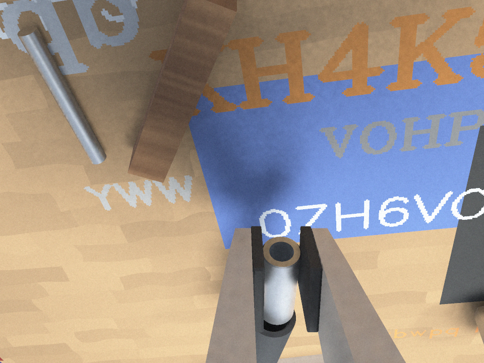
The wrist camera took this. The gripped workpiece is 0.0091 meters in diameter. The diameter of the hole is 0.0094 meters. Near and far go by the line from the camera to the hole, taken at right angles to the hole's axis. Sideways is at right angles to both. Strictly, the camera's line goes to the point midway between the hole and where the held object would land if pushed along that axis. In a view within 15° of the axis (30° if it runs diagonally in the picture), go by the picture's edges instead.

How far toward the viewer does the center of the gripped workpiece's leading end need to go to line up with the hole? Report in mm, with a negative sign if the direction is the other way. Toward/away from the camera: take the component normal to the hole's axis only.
1
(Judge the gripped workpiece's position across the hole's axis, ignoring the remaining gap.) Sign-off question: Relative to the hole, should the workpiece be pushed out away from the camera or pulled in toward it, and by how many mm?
In toward the camera, 1 mm
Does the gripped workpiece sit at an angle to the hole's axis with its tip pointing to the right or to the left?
Right
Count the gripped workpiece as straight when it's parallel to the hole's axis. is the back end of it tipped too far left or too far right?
left
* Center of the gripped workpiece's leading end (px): [276, 309]
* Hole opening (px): [271, 314]
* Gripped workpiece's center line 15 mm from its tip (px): [279, 276]
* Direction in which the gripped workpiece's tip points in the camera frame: [0.00, 0.70, 0.71]
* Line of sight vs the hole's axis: 32 degrees
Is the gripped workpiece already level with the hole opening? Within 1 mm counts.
Yes
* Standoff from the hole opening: 1 mm
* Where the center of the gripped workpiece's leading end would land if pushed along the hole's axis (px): [275, 310]
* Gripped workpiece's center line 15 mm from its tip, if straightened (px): [289, 277]
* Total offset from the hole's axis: 2 mm
